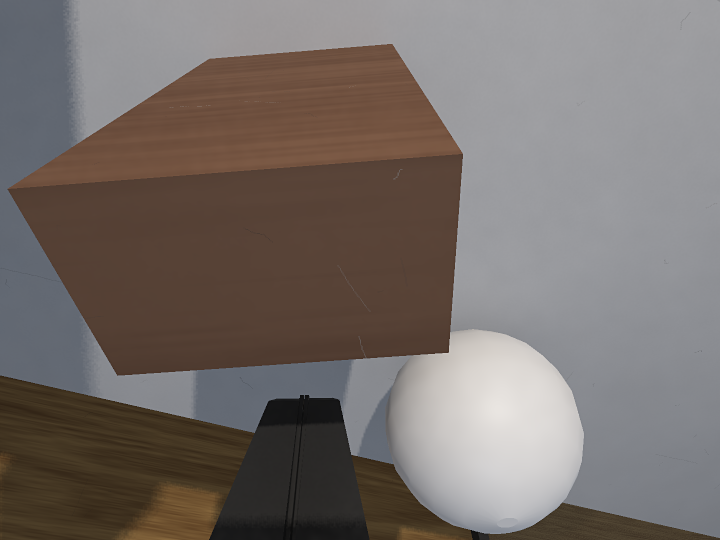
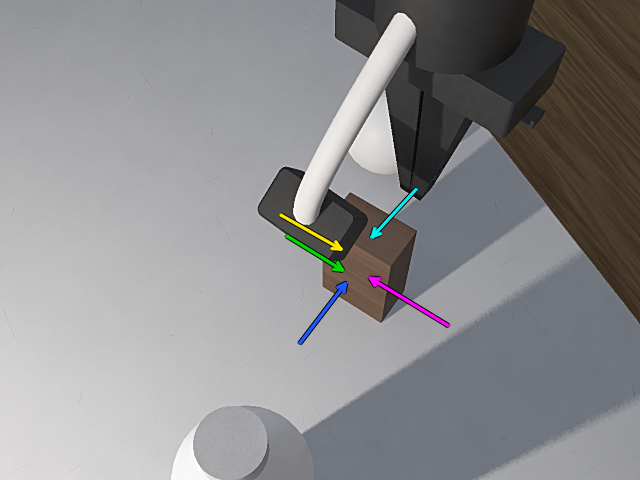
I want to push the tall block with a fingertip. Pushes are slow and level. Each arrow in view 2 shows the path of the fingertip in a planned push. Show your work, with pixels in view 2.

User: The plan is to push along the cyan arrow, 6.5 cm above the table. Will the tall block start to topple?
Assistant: Center of mass: (366, 260)
Path: (416, 189) to (372, 236)
The push is 6.5 cm up, and the edge of the base is 1.5 cm past the center of mass.
Tipping takes table friction over about 0.2, and most tables have more.
Answer: Yes.
